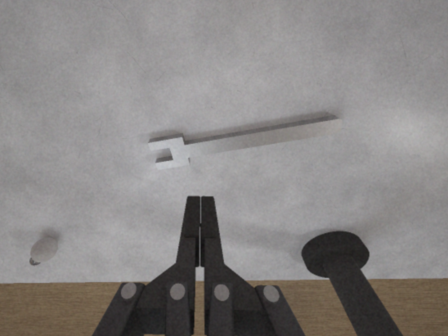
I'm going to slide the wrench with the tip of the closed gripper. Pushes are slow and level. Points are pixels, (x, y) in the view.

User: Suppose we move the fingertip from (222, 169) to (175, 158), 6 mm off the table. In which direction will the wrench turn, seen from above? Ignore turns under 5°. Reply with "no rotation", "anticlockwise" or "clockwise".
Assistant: clockwise
